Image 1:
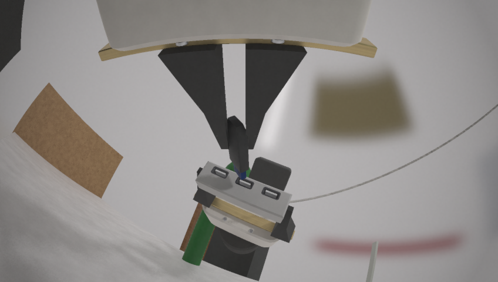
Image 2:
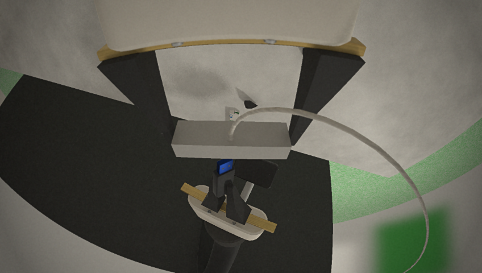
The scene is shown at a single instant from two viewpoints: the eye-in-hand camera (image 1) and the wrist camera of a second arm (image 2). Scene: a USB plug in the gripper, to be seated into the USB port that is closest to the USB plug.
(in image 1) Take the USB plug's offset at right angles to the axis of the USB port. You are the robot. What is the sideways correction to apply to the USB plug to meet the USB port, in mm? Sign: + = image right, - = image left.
+3.1 mm

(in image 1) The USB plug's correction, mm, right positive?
3.1 mm

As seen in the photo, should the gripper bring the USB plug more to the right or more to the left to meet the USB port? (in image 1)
It should bring it more to the right.

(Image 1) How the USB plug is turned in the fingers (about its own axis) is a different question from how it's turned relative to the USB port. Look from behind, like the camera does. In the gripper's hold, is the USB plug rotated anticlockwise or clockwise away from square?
It's rotated anticlockwise by 31.1 degrees.

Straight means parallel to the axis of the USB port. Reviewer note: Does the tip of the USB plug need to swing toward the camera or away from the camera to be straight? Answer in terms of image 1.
The tip needs to swing 8.7° away from the camera.

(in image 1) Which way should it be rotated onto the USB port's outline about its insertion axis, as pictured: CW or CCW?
CCW

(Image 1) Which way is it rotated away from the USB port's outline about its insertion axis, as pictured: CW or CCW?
CW

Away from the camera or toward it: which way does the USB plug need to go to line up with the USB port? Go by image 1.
toward
